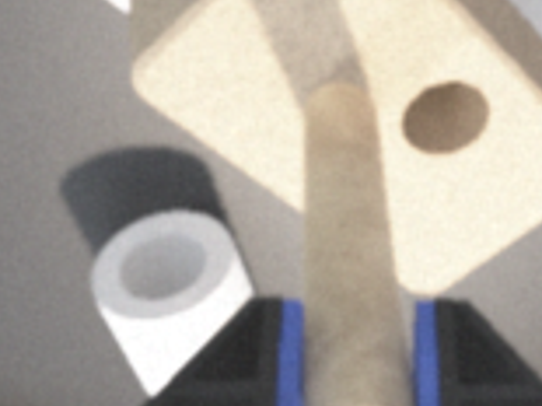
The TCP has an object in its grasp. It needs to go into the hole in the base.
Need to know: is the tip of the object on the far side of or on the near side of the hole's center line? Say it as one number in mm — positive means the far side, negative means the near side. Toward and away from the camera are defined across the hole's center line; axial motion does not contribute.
-6.4
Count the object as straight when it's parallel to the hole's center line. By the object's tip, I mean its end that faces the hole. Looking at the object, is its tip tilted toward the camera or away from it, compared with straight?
away
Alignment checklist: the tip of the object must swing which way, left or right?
left
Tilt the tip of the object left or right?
Left
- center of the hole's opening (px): [445, 119]
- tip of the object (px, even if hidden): [340, 116]
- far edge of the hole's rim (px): [453, 153]
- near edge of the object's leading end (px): [331, 87]
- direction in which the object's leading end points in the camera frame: [-0.08, -0.65, 0.76]
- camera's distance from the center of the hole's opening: 15.3 cm
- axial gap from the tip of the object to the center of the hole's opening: 1.2 mm
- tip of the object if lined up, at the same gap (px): [447, 125]
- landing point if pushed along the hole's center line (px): [338, 110]
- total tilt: 15°
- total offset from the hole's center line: 14.6 mm
